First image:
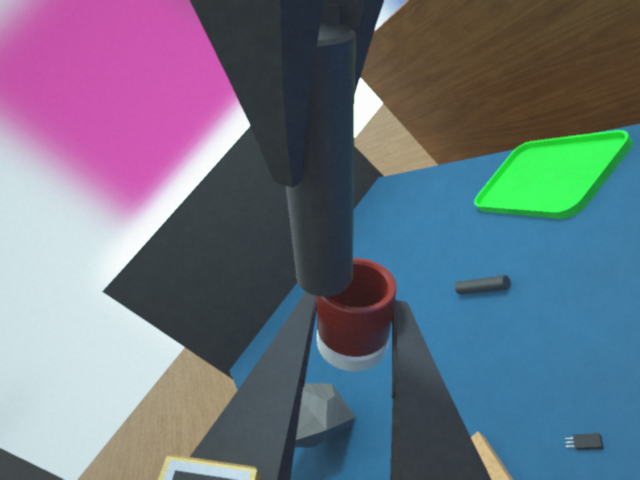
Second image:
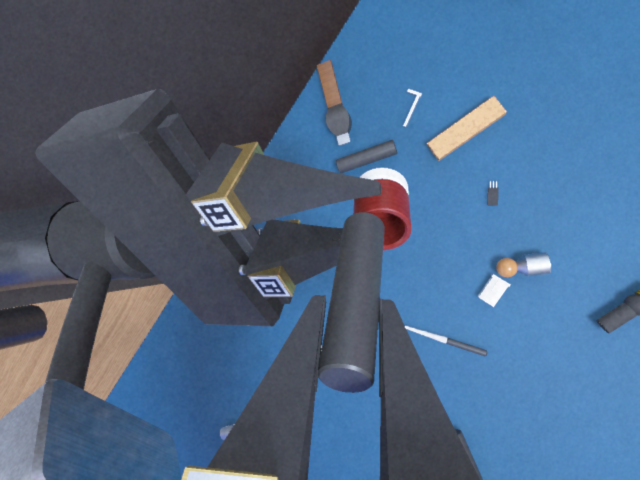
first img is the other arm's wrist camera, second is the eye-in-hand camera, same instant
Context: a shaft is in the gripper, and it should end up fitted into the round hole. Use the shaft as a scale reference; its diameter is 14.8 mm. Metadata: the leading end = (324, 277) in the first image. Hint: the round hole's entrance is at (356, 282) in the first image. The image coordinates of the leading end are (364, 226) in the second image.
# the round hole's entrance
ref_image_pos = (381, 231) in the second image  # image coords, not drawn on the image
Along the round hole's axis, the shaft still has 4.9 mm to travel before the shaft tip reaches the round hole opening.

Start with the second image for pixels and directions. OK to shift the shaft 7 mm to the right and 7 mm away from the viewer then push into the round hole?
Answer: Not yet. Tilt the shaft's tail end 4° to the right, pivoting on its leading end. Then make that move, and slide it straight in.
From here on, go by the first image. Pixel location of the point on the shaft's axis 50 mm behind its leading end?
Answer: (314, 85)
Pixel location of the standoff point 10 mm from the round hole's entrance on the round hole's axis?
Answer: (358, 254)
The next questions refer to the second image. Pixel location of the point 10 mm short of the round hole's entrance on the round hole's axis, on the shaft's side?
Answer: (381, 250)
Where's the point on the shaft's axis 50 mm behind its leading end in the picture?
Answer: (348, 349)
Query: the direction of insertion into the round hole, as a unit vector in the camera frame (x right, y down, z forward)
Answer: [0.10, -0.71, 0.70]
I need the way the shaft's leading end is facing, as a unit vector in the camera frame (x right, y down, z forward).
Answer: [0.16, -0.70, 0.70]
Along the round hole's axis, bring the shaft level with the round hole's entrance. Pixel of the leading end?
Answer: (364, 217)
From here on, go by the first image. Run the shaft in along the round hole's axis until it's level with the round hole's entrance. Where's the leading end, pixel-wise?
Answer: (324, 290)
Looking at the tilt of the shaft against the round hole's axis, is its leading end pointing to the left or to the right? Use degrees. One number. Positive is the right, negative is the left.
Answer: 2
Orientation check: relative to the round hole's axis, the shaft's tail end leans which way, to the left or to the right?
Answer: left
